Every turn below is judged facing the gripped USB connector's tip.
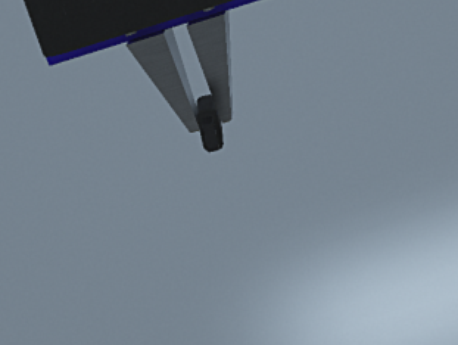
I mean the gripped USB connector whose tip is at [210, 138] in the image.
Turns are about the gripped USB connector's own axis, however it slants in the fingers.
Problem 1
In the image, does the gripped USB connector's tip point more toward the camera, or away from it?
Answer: toward
